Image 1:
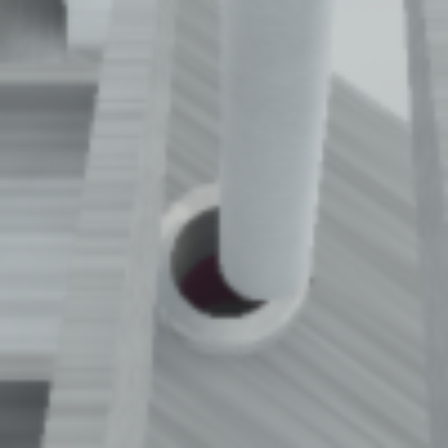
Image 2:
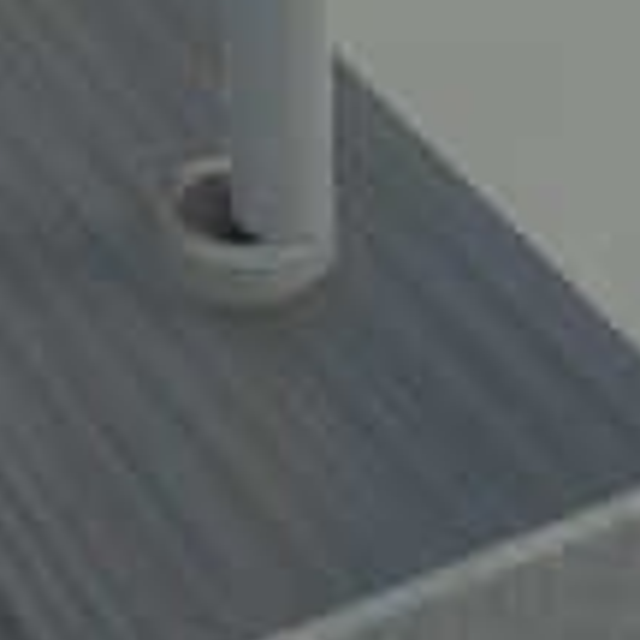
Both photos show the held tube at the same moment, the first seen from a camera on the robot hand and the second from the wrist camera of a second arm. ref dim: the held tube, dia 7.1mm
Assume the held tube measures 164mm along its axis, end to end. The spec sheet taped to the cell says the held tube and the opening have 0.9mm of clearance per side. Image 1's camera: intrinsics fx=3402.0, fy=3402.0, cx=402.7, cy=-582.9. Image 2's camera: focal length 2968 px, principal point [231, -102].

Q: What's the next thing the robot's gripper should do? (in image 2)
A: Move the held tube 3 mm left and 1 mm to the far side. Then slide it straight in.
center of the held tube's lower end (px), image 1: [265, 255]
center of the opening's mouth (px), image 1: [227, 261]
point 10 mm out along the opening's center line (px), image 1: [225, 226]
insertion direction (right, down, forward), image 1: [-0.03, 0.48, 0.88]
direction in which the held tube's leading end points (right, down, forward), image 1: [-0.05, 0.47, 0.88]
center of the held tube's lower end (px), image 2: [281, 207]
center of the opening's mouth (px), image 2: [241, 205]
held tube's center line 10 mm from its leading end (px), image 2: [279, 86]
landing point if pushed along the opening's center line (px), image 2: [281, 213]
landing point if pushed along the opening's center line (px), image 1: [265, 256]
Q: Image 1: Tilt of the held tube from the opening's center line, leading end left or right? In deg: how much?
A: left, 1°
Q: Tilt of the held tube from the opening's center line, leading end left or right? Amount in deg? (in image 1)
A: left, 1°
